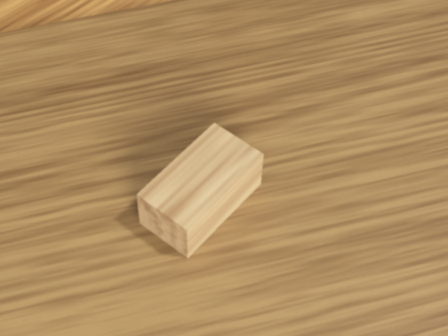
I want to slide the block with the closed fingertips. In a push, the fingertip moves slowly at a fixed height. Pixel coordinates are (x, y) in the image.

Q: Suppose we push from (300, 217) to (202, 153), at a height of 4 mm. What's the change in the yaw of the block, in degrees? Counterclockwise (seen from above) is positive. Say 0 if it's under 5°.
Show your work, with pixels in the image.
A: In the image, it goes mostly left.
The center of mass is at (201, 188). Projected to the push's height, it's at (201, 196).
The push's line passes above the center of mass.
Pushing left, above the center of mass, turns it counterclockwise.
Answer: 66
